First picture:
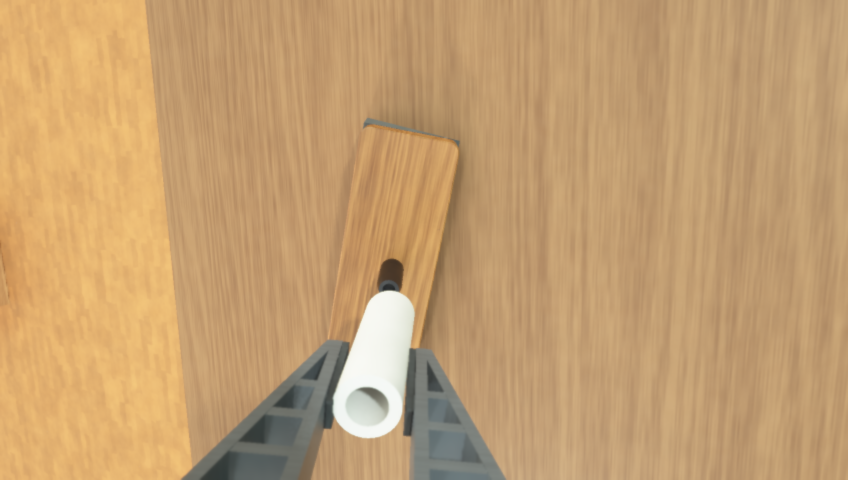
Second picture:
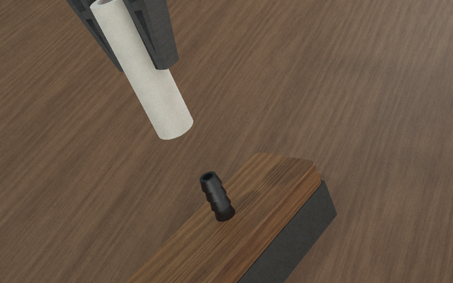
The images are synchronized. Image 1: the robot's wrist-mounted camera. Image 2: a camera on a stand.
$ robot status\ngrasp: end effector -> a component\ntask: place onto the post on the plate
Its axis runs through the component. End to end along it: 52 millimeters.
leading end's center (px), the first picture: (390, 313)
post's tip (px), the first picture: (388, 289)
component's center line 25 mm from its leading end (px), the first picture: (381, 349)
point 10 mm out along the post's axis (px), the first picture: (386, 301)
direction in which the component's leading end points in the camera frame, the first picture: [0.02, -0.24, 0.97]
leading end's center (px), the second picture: (176, 128)
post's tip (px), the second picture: (207, 176)
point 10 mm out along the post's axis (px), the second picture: (197, 156)
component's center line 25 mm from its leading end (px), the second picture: (146, 70)
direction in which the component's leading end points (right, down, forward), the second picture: [0.35, 0.78, 0.52]
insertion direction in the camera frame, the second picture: [0.35, 0.81, 0.47]
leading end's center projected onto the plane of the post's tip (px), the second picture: (200, 180)
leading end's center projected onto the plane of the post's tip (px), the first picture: (394, 283)

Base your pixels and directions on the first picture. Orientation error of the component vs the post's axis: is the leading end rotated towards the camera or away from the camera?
away

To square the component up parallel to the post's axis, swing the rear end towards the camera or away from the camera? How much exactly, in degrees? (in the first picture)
3 deg away

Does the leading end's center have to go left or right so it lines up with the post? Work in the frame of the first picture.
left

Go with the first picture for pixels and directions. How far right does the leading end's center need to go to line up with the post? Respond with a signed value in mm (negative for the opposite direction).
-1.6

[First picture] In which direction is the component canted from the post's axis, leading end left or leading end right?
right

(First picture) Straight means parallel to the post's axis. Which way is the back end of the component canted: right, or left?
It's canted left.

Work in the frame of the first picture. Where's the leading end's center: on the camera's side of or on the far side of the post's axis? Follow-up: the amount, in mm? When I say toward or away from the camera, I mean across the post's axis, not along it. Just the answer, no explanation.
2.4 mm to the camera's side

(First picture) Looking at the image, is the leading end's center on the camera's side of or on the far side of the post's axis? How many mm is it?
2.4 mm to the camera's side
